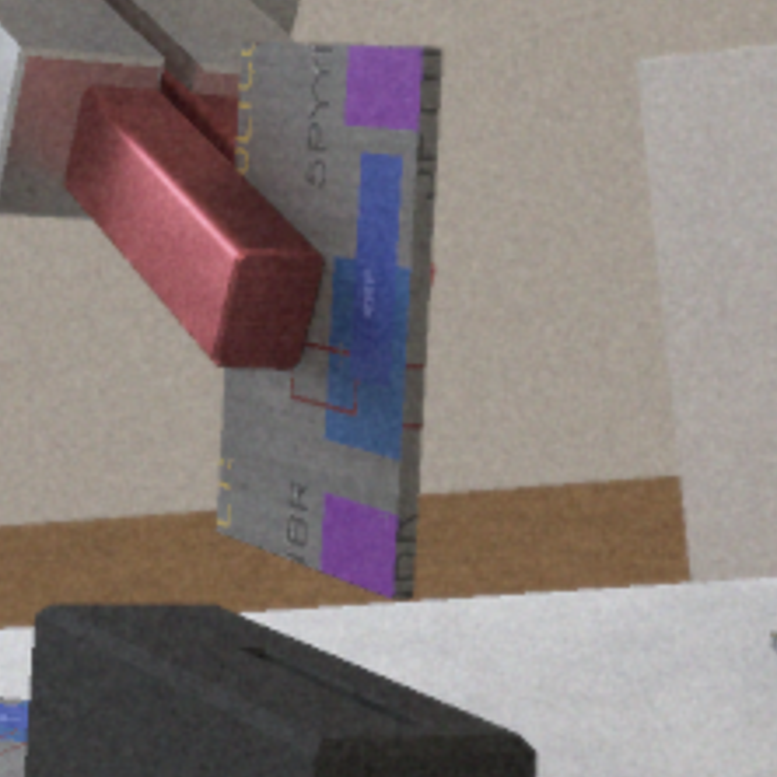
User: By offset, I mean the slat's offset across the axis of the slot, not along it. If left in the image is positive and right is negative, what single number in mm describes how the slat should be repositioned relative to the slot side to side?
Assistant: -4.3 mm

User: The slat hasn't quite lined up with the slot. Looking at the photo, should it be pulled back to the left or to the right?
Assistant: It should be pulled back to the right.

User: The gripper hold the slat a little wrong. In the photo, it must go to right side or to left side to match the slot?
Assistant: Right side
